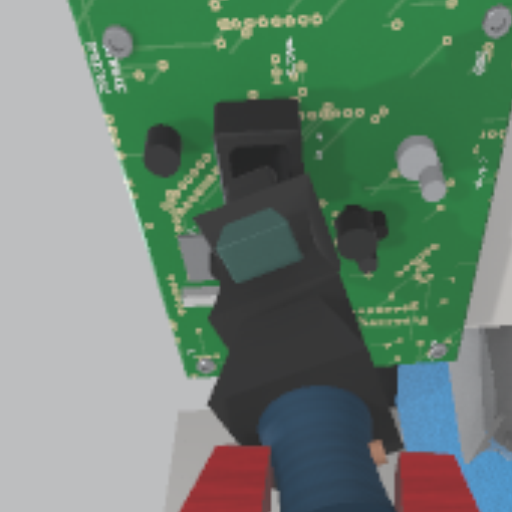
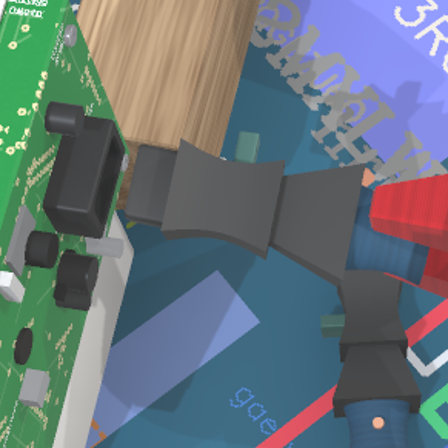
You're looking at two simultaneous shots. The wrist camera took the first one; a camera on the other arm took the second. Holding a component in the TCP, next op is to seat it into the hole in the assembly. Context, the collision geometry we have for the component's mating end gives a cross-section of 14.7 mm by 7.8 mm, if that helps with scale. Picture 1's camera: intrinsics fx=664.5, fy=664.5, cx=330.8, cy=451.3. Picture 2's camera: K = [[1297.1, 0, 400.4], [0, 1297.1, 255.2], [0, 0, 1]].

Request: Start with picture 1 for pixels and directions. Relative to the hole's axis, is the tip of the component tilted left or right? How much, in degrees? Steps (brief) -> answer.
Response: Tip at (263, 209)
50 mm back along its center line: (327, 475)
If it were straight, that would be at (271, 482)
The difference has a component of 56.0 px right
At about 8.46 px/mm, that's 56.0 / 8.46 = 6.6 mm
Its rear end leans asin(6.6 / 50) = 8° that way, so its tip points left
=> Left, 8 degrees
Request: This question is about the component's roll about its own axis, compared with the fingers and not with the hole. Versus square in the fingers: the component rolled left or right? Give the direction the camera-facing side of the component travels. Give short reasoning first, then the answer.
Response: Across its tip, its midline runs from (242, 217) to (285, 201)
Square in the fingers, that would run from (240, 212) to (286, 206)
So it's rolled about 17° left
=> Left
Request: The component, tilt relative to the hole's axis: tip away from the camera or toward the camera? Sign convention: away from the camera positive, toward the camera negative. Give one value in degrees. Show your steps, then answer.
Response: If it were straight, the component would be seen about 37° from end-on
It's seen about 37° from end-on
Its rear end leans 37 - 37 = 0°
=> 0
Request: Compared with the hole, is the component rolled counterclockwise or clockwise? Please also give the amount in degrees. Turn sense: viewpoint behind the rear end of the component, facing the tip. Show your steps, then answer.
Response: Across its tip, its midline runs from (242, 217) to (285, 201)
Matched to the hole, that would run from (240, 212) to (286, 206)
So it's rolled about 15° counterclockwise
=> Counterclockwise, 15 degrees
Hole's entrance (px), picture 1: (263, 191)
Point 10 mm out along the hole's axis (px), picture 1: (264, 232)
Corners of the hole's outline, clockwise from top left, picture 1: (230, 149), (286, 146), (292, 228), (243, 231)
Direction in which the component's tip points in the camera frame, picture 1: [-0.20, -0.82, 0.53]
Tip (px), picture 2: (133, 182)
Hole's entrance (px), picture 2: (108, 180)
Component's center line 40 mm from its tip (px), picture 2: (335, 223)
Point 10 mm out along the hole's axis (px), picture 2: (158, 187)
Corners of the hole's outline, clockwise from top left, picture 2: (113, 135), (121, 154), (102, 224), (94, 207)
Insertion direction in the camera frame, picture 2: [-0.99, -0.15, 0.04]
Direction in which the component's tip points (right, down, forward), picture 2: [-0.98, -0.20, -0.09]
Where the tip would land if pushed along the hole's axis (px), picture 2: (108, 178)
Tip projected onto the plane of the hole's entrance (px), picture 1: (263, 189)
